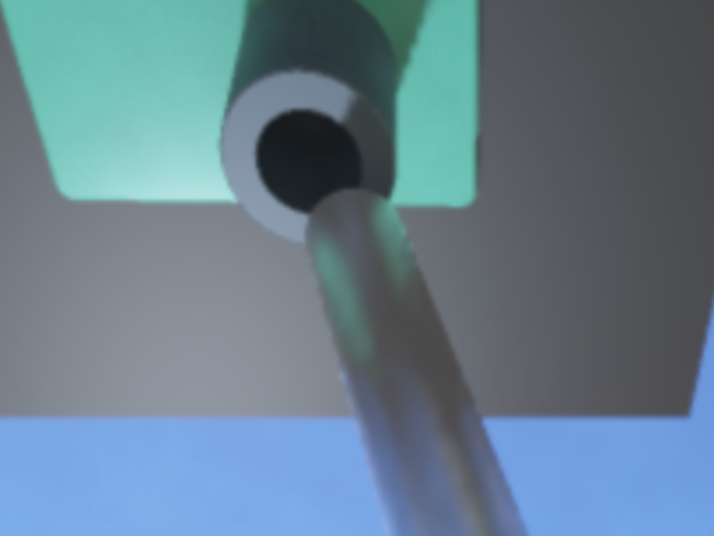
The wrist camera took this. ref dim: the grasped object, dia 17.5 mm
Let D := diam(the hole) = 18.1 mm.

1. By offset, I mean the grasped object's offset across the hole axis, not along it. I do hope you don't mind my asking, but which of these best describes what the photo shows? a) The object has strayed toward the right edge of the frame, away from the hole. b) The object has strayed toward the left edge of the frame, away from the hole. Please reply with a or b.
a

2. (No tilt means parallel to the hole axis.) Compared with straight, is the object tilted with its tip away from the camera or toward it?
It's tilted with its tip away from the camera.

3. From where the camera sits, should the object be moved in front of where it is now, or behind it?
in front

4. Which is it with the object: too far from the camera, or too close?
Too far from the camera, 8.9 mm.

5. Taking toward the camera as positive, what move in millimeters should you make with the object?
8.9 mm

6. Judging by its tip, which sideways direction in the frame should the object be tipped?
Right

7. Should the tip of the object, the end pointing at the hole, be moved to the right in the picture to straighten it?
Yes
